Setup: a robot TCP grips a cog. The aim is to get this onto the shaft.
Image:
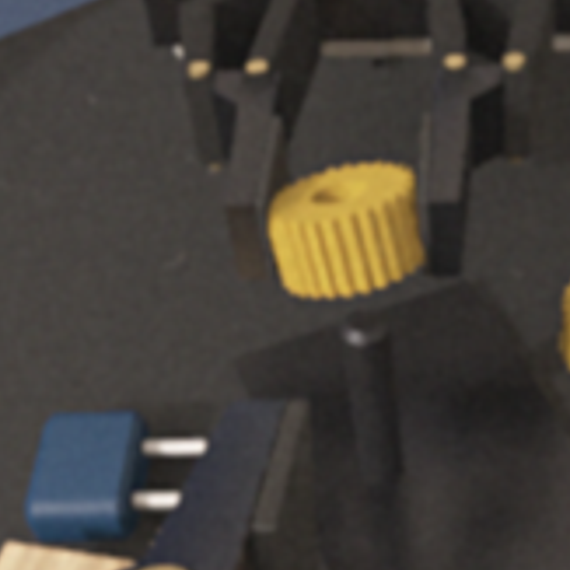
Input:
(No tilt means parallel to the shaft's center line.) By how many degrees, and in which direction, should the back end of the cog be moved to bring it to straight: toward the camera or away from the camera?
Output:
20.8°, toward the camera
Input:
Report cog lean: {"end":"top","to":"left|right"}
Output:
{"end":"top","to":"left"}
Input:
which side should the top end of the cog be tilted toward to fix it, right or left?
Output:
right
